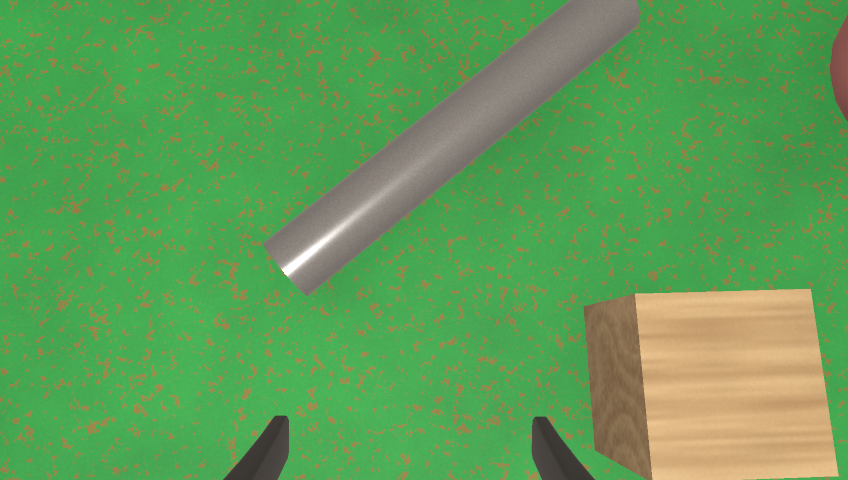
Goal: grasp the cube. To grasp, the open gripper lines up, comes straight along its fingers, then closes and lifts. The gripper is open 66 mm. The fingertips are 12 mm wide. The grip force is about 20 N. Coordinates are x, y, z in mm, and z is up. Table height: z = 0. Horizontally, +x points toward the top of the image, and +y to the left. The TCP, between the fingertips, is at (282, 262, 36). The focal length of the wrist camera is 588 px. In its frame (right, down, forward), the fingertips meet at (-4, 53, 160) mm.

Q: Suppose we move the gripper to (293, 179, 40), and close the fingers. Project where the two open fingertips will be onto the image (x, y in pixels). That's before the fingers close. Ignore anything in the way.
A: (596, 393) and (837, 394)

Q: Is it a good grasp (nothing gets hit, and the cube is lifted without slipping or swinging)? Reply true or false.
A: true
